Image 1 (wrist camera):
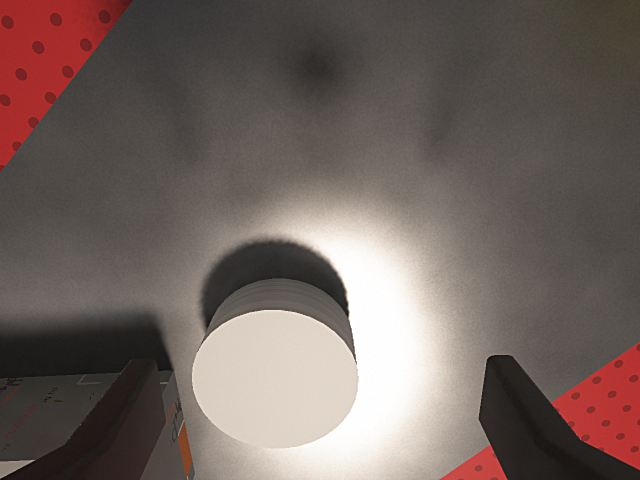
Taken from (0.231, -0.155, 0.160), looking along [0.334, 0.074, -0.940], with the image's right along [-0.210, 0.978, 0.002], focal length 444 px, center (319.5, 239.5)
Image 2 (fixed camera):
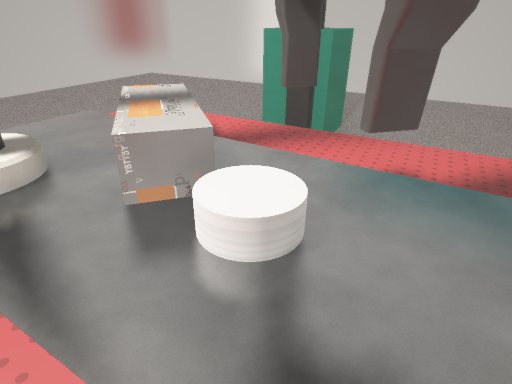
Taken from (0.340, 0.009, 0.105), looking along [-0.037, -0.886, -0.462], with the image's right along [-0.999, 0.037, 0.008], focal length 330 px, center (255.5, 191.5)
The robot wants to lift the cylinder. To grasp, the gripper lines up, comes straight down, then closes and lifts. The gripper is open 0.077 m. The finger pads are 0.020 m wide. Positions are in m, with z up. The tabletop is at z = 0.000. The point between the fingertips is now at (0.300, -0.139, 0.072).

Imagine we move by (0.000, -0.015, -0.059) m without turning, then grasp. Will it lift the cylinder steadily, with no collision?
No.

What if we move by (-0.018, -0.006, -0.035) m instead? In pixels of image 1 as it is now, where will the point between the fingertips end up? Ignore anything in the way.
(313, 261)

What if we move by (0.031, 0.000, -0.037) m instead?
(301, 393)

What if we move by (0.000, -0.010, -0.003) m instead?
(281, 376)

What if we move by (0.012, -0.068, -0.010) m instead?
(55, 360)

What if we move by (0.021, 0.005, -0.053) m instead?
(321, 344)

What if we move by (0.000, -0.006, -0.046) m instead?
(303, 298)

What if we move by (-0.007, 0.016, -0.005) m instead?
(391, 368)

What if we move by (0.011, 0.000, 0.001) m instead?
(312, 430)
